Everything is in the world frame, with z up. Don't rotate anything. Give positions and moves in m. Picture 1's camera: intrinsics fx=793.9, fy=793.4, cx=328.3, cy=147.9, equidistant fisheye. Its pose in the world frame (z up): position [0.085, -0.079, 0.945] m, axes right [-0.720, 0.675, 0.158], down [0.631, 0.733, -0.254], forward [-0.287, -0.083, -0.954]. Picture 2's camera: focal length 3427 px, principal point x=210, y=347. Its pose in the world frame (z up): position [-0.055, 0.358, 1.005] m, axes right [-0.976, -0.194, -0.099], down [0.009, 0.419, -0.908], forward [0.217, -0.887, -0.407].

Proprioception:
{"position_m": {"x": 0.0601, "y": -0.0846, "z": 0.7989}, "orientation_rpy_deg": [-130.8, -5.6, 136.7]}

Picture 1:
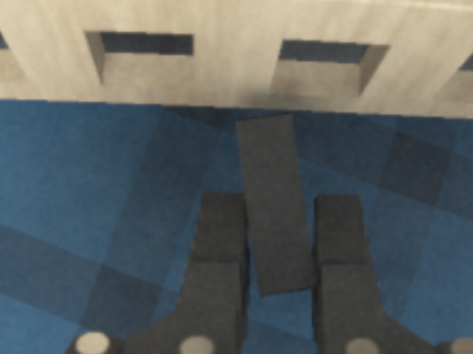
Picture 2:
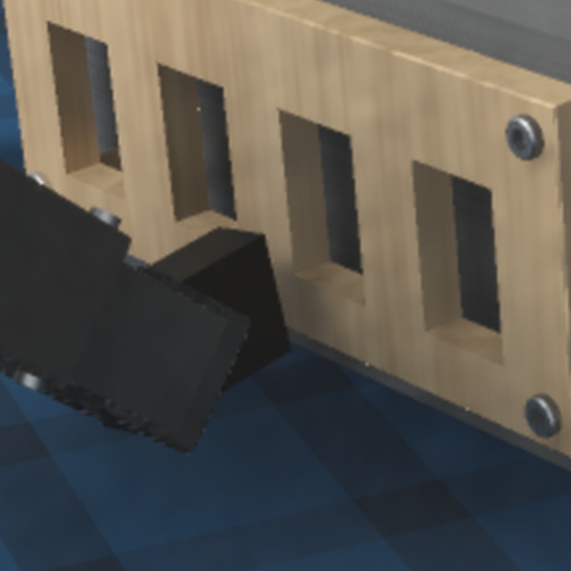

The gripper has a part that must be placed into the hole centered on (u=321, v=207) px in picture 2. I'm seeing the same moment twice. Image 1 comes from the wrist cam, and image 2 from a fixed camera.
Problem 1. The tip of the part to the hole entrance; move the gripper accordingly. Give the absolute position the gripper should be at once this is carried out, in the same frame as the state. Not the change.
{"x": 0.0488, "y": -0.0829, "z": 0.8124}

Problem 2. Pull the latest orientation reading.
[-130.8, -5.6, 136.7]

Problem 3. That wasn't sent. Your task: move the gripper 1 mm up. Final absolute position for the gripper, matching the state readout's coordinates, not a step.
{"x": 0.0601, "y": -0.0846, "z": 0.7999}
